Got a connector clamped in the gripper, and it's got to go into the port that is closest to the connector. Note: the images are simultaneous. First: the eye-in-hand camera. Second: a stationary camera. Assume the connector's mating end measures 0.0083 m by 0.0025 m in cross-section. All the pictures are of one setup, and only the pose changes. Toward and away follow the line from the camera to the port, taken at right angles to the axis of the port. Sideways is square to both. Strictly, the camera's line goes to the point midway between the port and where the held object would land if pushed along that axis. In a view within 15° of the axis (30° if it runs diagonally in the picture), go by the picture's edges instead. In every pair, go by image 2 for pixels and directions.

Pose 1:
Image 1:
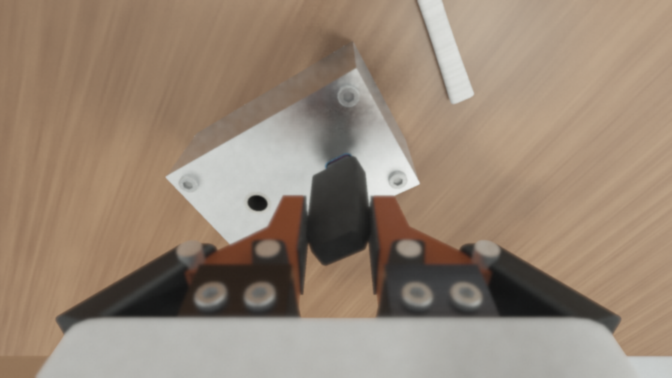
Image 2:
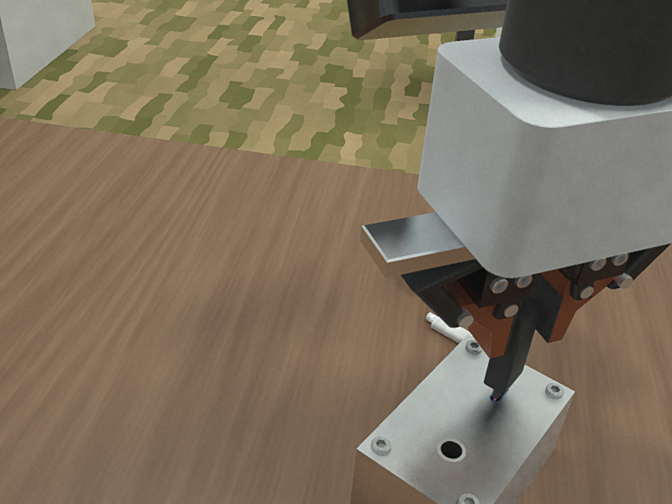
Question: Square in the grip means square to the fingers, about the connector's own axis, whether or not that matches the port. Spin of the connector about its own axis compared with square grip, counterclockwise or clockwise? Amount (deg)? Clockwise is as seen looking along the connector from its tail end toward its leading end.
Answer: 30 degrees counterclockwise
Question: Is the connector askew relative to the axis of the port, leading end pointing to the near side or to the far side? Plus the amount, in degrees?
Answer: 0 degrees
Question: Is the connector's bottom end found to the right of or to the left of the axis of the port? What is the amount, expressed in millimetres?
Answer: 0.1 mm left
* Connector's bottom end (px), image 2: [499, 391]
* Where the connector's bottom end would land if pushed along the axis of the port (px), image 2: [498, 393]
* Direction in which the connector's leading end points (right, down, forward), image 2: [-0.05, 0.79, 0.61]

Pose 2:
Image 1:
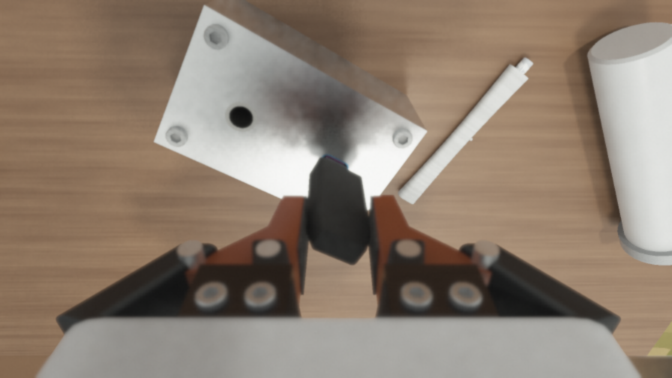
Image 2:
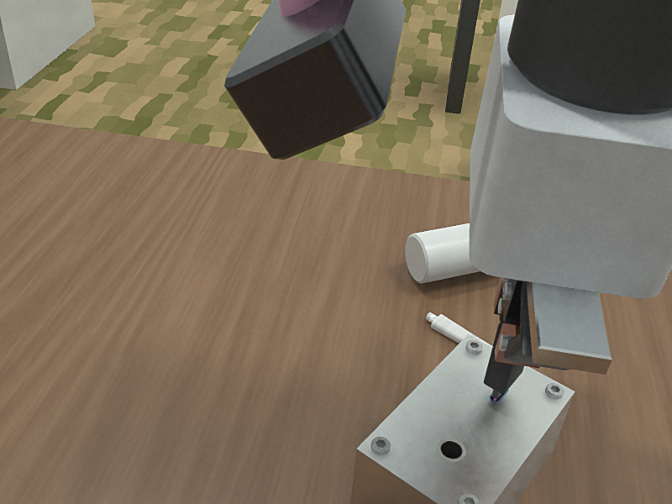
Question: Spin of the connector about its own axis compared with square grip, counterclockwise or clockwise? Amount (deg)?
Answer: 30 degrees clockwise
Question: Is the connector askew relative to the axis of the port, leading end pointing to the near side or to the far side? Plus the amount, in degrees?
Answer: 0 degrees
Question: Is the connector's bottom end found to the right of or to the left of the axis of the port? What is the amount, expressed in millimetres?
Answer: 0.2 mm left
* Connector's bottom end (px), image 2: [499, 391]
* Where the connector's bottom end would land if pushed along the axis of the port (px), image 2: [498, 393]
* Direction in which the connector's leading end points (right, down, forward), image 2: [-0.06, 0.79, 0.61]

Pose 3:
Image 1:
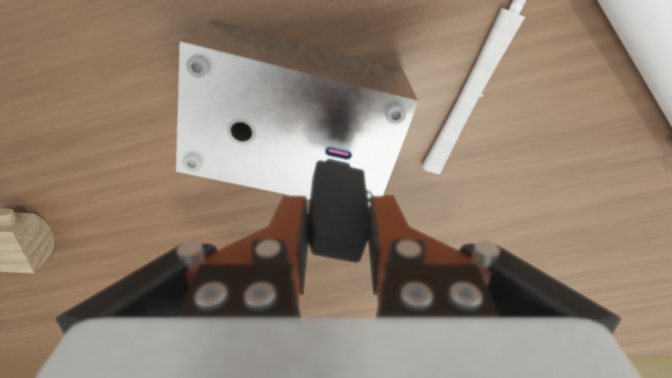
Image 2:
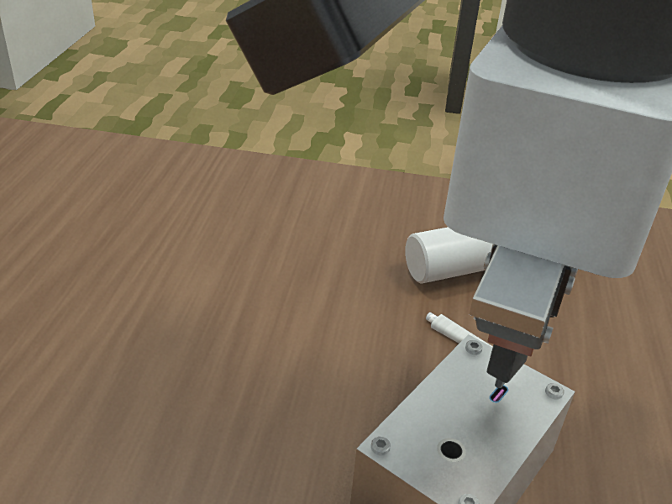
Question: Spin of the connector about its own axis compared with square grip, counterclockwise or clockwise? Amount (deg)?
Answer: 14 degrees clockwise
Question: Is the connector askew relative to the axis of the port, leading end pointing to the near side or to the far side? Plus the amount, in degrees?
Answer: 0 degrees
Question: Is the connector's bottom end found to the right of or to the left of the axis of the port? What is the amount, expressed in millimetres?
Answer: 0.0 mm
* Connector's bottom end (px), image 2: [502, 381]
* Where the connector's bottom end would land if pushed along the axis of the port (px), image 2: [498, 393]
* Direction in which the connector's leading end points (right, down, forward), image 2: [-0.06, 0.80, 0.60]
